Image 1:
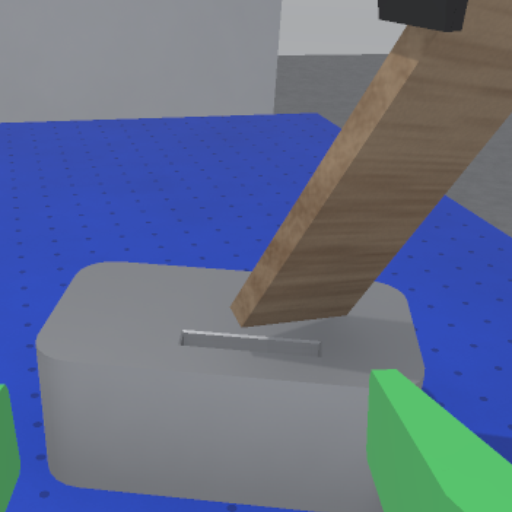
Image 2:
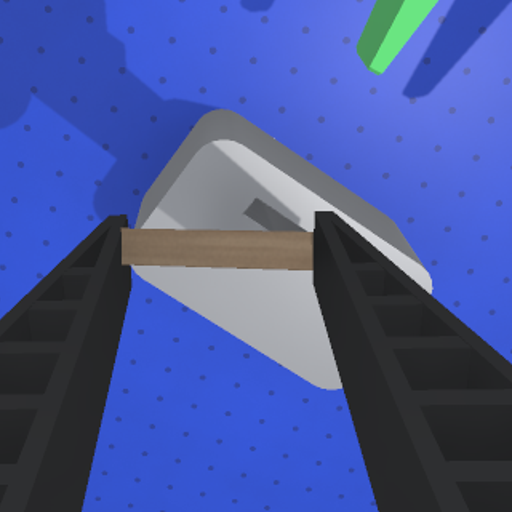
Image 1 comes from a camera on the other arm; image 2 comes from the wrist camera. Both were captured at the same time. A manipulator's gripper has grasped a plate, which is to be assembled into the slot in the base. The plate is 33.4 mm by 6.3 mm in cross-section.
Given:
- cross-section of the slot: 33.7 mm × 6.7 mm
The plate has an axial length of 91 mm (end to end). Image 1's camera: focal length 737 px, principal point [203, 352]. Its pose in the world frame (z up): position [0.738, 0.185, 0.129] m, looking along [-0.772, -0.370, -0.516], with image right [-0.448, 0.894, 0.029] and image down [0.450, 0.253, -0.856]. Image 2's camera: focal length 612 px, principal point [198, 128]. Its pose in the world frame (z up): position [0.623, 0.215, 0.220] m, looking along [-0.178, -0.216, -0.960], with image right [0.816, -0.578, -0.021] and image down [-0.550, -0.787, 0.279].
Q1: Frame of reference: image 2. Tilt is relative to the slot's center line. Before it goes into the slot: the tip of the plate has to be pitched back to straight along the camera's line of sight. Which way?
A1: Toward the lens
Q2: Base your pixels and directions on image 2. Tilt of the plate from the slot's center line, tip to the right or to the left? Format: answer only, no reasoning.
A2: Right
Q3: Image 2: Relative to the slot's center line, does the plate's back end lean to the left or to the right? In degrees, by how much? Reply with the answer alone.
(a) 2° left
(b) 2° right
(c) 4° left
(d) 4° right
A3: c
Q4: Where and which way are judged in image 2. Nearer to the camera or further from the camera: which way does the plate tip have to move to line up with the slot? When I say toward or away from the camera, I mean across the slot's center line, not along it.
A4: Further
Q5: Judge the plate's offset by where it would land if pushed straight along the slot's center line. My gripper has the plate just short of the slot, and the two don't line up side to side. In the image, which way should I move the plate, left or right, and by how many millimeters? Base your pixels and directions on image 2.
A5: Right, 9.8 mm
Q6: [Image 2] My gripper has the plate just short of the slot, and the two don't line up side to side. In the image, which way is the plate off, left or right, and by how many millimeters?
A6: Left, 9.8 mm
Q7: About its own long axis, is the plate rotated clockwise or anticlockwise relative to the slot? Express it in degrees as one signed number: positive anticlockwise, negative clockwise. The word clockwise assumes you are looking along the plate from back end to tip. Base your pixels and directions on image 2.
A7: 36
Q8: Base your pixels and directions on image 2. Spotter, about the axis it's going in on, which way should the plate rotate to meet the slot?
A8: Clockwise
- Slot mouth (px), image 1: [250, 343]
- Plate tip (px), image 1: [290, 311]
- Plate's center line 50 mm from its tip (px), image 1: [407, 150]
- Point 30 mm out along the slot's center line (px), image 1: [258, 227]
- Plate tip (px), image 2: [261, 240]
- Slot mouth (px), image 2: [292, 234]
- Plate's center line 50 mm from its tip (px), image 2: [242, 244]
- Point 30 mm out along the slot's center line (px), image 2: [305, 282]
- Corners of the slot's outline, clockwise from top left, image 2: [256, 198], [339, 254], [326, 268], [243, 214]
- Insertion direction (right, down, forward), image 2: [0.02, -0.28, 0.96]
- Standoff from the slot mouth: 6.8 mm
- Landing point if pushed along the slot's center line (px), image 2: [260, 231]
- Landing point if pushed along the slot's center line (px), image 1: [287, 335]
